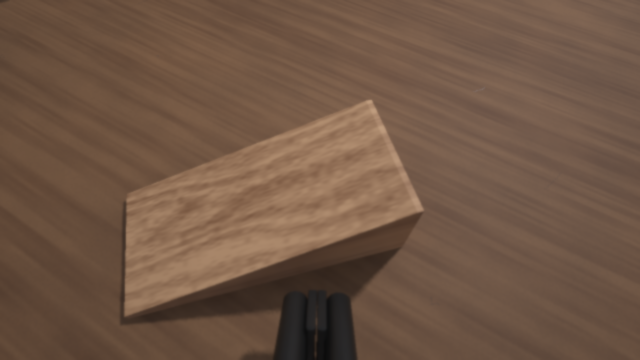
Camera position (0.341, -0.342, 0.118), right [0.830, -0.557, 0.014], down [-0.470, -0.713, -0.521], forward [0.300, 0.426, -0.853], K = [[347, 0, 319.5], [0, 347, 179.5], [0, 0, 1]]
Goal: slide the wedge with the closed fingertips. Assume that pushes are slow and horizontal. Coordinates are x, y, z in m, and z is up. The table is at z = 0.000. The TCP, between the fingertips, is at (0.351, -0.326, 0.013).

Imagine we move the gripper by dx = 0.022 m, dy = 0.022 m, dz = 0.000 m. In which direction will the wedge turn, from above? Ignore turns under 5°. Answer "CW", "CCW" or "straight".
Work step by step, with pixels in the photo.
The push goes from (316, 315) to (334, 217).
In the photo, it goes mostly up.
The center of mass is at (294, 201). Projected to the push's height, it's at (293, 196).
The push's line passes right of the center of mass.
Pushing up, right of the center of mass, turns it counterclockwise.
Answer: CCW

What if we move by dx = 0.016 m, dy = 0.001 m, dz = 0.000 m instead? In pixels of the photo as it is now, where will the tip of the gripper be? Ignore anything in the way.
(357, 281)

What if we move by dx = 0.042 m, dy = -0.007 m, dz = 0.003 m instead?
(443, 251)
